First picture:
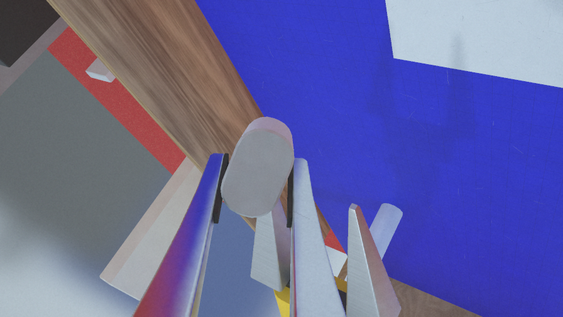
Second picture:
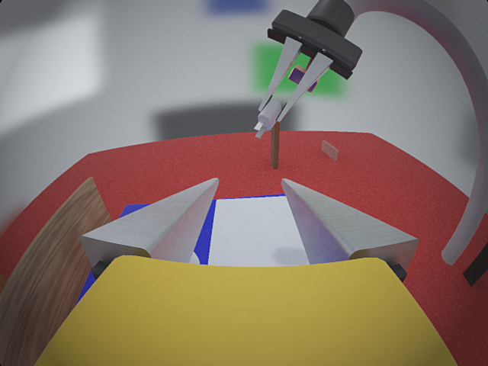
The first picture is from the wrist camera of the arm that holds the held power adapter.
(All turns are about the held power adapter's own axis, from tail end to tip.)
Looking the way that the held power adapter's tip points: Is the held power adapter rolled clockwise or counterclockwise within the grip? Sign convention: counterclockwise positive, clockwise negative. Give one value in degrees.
-19
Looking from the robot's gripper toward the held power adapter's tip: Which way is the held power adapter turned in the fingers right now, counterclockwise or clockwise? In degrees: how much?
clockwise, 19°
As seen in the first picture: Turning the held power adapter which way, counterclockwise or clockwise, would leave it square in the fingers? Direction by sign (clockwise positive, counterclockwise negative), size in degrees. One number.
-19
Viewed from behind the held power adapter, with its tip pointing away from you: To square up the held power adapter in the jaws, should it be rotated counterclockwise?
yes
